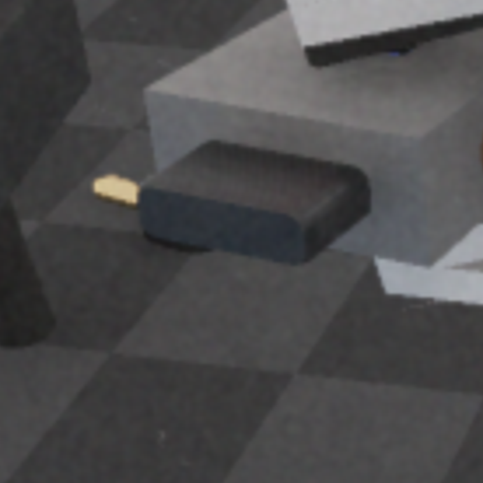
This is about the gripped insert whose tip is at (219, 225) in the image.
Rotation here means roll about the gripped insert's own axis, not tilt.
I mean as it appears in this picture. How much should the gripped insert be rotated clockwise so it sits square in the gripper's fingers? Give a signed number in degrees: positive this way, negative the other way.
-11
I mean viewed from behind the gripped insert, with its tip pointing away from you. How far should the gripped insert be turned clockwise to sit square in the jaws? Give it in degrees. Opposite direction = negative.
11
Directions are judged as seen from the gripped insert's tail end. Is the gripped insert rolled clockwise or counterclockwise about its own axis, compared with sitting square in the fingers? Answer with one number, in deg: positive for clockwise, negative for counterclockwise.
-11
